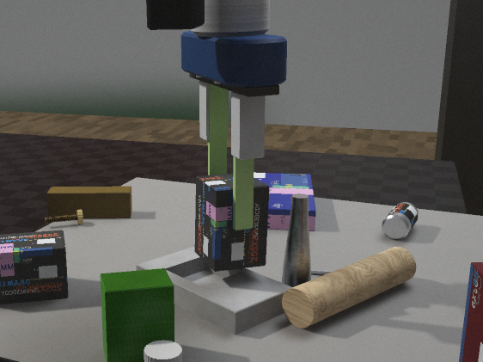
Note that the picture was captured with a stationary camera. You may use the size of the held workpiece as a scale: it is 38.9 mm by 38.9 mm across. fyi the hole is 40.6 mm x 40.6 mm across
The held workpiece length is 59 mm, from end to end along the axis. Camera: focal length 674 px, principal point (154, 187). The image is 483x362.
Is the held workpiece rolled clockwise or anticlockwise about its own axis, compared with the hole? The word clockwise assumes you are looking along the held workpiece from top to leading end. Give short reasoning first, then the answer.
Across its leading end, its midline runs from (205, 262) to (252, 256)
Matched to the hole, that would run from (210, 265) to (247, 253)
So it's rolled about 22° clockwise
=> clockwise
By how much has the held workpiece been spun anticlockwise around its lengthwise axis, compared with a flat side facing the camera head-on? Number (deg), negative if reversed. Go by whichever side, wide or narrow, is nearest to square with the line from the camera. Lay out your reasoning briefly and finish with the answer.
Across its leading end, its midline runs from (205, 262) to (252, 256)
Square to the camera, that would run from (203, 258) to (255, 260)
So it's rolled about 24° anticlockwise
=> +24
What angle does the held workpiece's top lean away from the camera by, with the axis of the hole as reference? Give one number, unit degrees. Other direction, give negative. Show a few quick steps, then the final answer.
If it were straight, the held workpiece would be seen about 68° from end-on
It's seen about 69° from end-on
Its top leans 69 - 68 = 1° further from the camera, so its leading end points nearer to the camera
=> +1
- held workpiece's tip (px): (229, 259)
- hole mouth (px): (203, 270)
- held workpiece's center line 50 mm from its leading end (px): (231, 192)
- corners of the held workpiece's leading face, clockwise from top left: (196, 253), (242, 248), (263, 265), (214, 271)
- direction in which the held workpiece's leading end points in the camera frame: [0.00, 0.96, 0.27]
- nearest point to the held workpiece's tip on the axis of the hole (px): (203, 258)
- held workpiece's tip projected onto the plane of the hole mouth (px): (229, 271)
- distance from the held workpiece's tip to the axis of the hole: 18.8 mm
